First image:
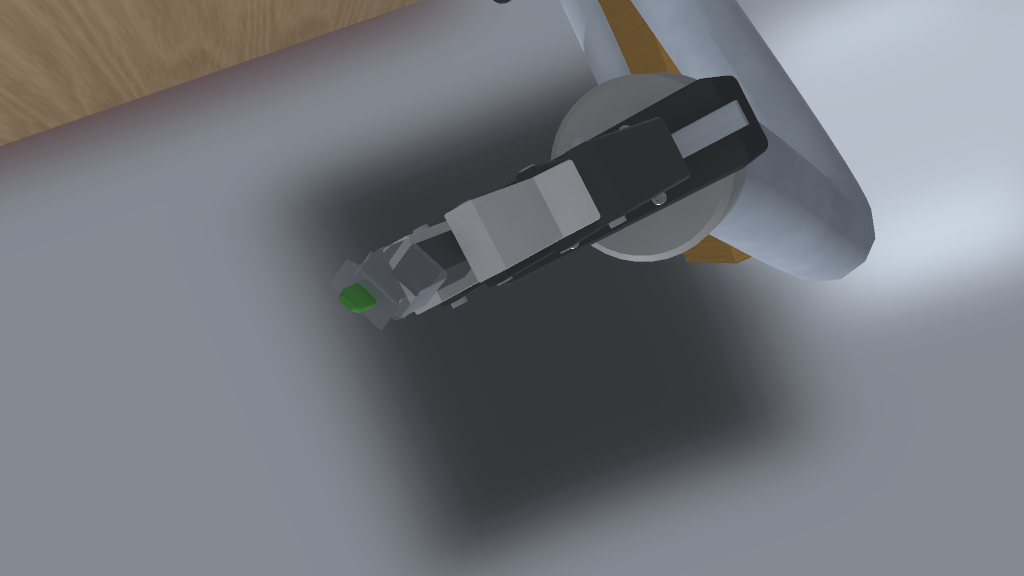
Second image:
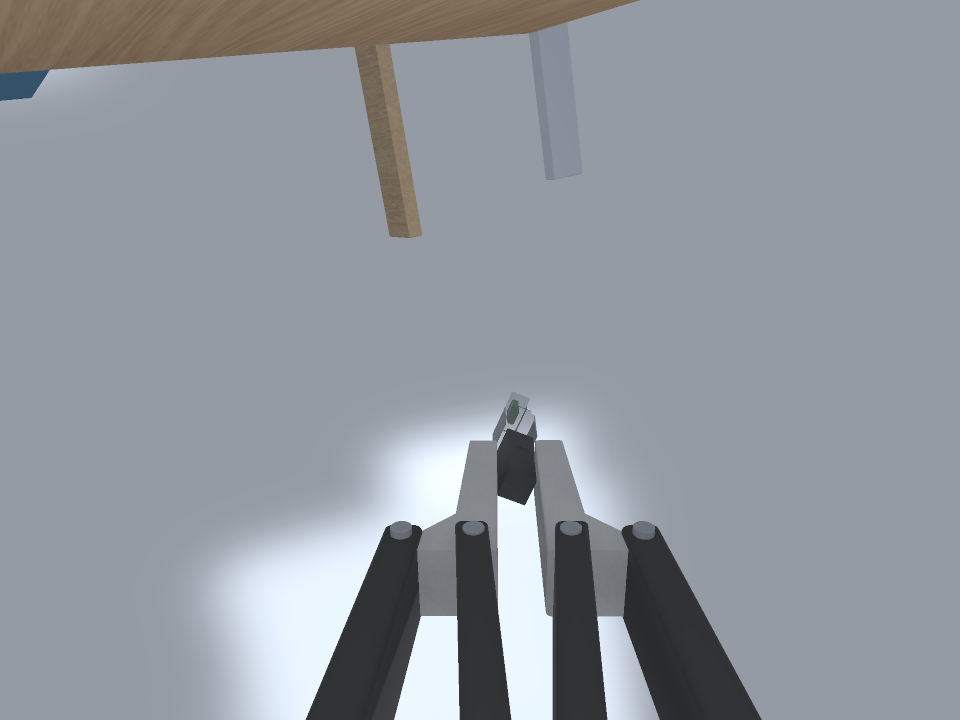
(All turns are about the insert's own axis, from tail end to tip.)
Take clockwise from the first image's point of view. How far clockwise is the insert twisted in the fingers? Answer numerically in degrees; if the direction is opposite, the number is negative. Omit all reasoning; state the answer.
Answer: -22.8
